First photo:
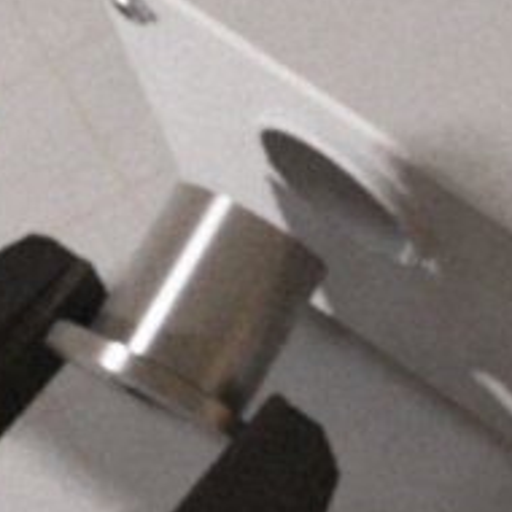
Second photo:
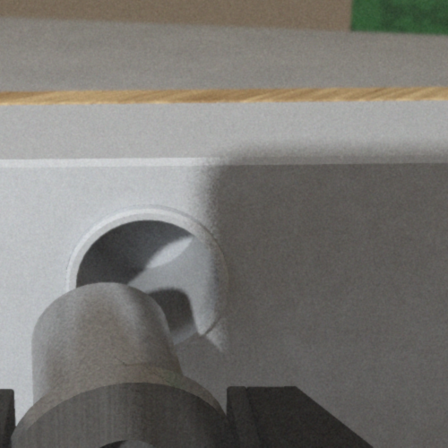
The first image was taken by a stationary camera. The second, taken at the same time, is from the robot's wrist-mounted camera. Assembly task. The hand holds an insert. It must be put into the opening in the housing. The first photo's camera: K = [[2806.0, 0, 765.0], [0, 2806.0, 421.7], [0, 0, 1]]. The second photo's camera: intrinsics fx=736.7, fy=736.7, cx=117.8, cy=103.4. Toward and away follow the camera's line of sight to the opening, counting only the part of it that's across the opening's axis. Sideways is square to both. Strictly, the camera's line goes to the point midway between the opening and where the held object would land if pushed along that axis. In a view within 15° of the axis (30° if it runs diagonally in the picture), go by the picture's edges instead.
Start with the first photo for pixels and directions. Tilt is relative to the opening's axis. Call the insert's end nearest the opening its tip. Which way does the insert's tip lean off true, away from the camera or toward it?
Toward
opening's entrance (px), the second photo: (147, 286)
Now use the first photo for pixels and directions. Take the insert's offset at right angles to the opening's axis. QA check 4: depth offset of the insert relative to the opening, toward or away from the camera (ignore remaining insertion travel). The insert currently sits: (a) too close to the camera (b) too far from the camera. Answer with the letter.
b
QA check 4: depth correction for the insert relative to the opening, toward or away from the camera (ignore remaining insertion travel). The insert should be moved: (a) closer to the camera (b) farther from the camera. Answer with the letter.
a
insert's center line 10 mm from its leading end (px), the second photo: (112, 408)
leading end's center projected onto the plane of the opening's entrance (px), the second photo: (101, 313)
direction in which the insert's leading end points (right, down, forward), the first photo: [0.47, -0.86, 0.19]
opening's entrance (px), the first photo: (335, 194)
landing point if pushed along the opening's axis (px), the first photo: (293, 179)
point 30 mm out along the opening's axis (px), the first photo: (111, 457)
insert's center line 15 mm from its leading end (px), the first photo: (166, 374)
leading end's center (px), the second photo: (100, 340)
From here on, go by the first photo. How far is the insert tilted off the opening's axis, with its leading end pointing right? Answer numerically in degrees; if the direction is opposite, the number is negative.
-10
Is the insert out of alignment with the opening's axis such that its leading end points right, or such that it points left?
left
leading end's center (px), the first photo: (252, 227)
